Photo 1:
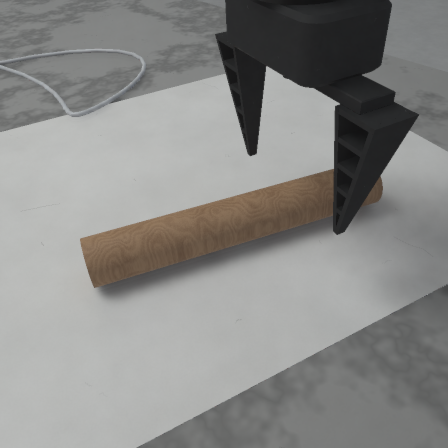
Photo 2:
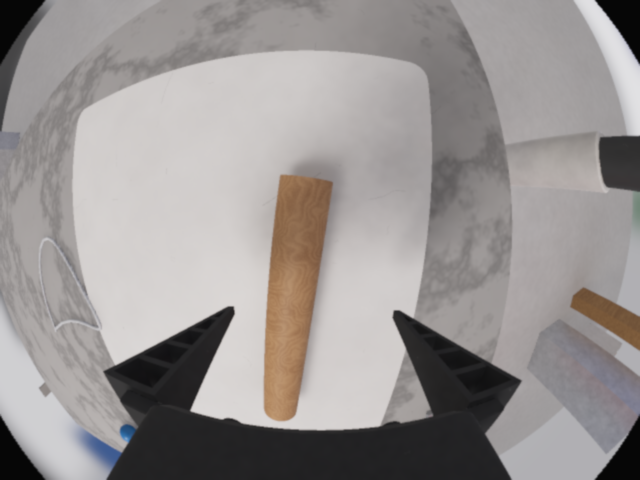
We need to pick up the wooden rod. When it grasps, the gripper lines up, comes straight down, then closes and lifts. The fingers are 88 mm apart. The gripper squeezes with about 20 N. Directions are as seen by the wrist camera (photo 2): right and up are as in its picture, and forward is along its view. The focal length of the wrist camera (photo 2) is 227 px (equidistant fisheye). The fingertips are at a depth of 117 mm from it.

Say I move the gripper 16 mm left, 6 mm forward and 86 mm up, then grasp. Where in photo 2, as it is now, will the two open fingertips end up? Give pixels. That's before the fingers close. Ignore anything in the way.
(215, 161) and (363, 161)

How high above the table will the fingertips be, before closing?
18 mm

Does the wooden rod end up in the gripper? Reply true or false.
false

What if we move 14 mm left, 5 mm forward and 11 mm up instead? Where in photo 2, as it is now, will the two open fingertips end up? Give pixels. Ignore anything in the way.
(214, 288) and (367, 294)

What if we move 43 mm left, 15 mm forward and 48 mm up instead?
(182, 226) and (315, 229)
